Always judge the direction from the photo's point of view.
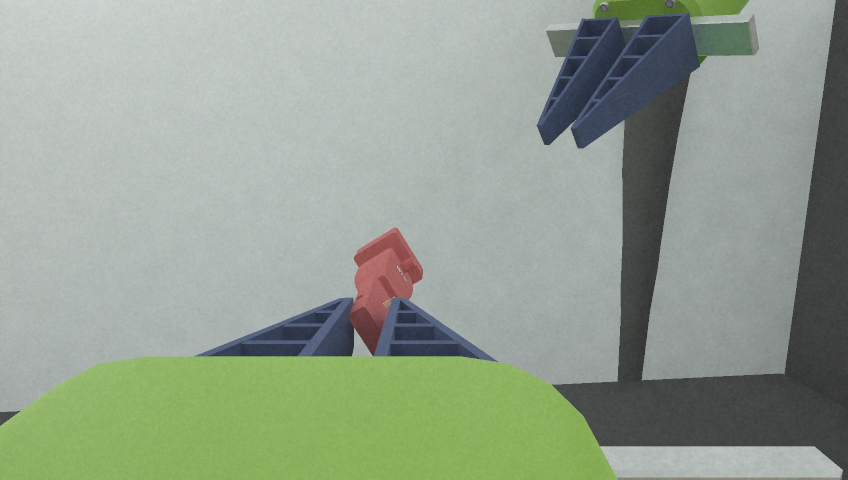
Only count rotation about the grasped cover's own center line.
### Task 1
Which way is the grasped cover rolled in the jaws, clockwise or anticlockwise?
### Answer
anticlockwise
